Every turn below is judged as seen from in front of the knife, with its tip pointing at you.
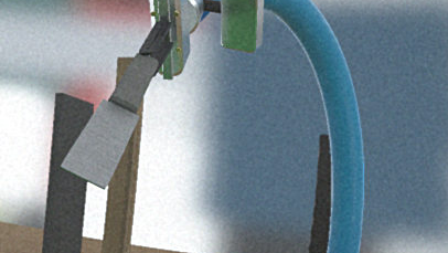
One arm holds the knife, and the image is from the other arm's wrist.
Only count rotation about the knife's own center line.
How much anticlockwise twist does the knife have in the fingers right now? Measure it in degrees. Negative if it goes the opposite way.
-26

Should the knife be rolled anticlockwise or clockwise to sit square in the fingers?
anticlockwise
